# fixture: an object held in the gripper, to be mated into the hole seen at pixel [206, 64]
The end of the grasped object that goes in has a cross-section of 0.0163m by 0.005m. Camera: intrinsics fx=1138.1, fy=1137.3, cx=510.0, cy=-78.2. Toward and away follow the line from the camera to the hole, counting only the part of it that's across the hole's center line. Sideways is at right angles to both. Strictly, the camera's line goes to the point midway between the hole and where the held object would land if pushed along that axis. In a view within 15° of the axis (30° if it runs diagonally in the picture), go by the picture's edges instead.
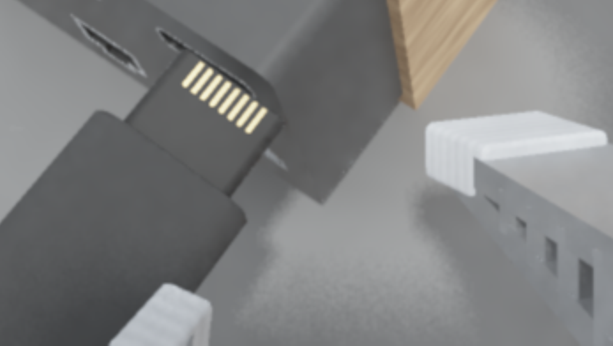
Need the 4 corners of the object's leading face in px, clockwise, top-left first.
(183, 45), (287, 121), (283, 128), (182, 54)
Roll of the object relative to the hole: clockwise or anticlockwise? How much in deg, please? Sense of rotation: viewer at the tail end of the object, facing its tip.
clockwise, 19.1°
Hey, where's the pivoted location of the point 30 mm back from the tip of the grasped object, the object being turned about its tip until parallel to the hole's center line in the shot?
(68, 287)
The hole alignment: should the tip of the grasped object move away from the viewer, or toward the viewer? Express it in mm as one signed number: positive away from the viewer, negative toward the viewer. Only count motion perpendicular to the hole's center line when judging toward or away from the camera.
13
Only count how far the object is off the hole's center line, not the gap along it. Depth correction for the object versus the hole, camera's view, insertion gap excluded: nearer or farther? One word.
farther
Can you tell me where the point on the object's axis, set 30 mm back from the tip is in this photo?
(72, 291)
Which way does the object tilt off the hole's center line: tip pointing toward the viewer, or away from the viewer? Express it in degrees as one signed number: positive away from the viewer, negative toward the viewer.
0.7
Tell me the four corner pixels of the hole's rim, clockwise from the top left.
(156, 26), (249, 87), (256, 102), (165, 42)
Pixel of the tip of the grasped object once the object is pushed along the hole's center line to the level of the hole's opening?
(248, 71)
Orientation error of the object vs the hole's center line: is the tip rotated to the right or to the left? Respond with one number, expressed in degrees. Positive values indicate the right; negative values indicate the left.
-1.3
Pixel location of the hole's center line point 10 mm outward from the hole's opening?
(157, 121)
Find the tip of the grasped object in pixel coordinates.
(234, 87)
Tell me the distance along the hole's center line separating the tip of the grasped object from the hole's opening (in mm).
3 mm
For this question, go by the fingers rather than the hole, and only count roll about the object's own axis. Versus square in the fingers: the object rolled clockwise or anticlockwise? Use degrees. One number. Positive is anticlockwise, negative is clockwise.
-20.8
